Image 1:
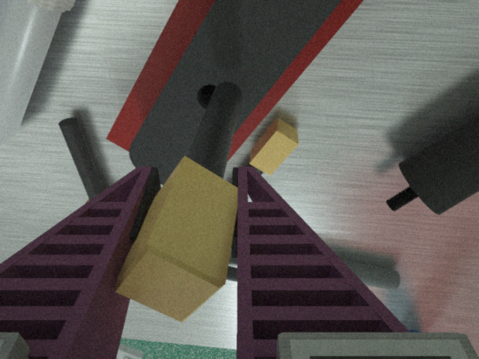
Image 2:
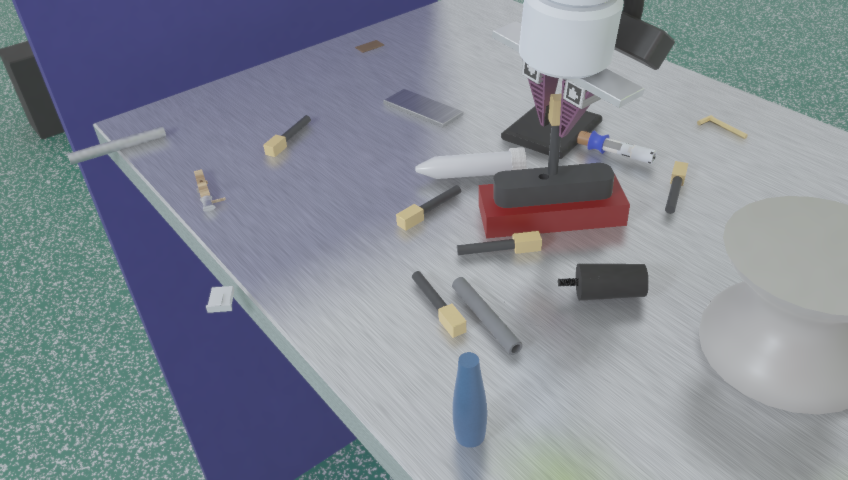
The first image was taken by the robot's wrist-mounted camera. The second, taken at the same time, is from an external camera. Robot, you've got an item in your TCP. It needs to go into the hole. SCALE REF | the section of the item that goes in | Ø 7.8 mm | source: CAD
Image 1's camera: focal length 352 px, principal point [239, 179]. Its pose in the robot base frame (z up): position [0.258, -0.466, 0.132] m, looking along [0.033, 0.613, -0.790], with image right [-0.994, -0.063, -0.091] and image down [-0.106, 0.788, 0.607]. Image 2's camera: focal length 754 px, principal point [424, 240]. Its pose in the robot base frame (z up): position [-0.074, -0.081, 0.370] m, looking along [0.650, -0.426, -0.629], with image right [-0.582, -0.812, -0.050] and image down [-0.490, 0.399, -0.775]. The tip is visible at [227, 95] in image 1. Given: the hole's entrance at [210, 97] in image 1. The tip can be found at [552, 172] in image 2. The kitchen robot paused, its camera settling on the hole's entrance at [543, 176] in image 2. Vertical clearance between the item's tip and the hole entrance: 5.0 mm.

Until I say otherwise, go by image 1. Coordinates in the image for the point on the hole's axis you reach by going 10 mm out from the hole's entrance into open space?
[205, 113]
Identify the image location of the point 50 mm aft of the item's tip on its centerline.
[188, 218]
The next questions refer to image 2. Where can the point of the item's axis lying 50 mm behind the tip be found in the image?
[557, 113]
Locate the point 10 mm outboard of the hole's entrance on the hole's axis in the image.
[544, 165]
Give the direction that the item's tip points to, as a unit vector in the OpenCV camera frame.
[0.03, 0.79, 0.61]
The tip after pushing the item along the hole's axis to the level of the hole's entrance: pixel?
[552, 178]
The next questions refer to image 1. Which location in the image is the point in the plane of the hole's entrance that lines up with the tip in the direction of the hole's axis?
[229, 88]
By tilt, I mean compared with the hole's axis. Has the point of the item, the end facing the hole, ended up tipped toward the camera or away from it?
Away from it
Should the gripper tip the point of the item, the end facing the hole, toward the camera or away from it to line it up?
Toward the camera
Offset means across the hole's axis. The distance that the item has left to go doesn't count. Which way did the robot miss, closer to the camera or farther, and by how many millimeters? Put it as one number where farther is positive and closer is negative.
-4.8 mm
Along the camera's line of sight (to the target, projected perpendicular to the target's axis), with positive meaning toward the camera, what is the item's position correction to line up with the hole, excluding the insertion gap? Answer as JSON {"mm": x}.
{"mm": -4.8}
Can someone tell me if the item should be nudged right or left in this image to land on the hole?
It should be nudged left.
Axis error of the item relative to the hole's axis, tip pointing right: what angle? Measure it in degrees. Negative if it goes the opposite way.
1
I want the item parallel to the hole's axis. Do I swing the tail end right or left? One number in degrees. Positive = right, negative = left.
1
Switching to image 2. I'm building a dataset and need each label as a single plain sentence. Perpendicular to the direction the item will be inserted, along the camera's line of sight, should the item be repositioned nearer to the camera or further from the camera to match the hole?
It should be repositioned further from the camera.
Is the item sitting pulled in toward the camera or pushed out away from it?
Pulled in toward the camera, 1.3 mm.
